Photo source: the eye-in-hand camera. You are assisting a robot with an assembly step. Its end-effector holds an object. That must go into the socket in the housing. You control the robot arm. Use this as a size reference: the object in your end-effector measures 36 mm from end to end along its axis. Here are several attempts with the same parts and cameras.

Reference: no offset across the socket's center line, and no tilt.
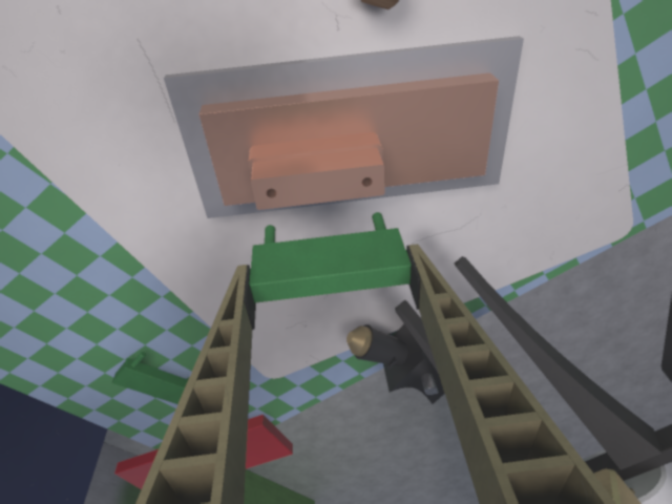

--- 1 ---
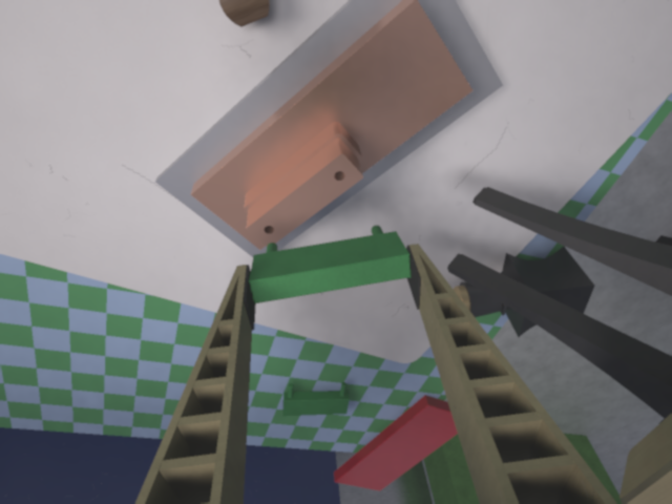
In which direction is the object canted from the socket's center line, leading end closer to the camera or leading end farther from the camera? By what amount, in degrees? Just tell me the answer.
Farther, 15.0 degrees
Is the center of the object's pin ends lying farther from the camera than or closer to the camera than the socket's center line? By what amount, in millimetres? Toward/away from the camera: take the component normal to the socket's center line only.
Closer, 0.8 mm
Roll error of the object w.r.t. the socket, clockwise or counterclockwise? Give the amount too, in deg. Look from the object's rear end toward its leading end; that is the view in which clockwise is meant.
Clockwise, 32.2 degrees
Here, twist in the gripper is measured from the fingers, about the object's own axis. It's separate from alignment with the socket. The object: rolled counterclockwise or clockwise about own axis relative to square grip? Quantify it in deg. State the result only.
Counterclockwise, 2.5 degrees
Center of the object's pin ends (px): [324, 238]
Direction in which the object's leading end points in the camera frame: [-0.09, -0.40, 0.91]
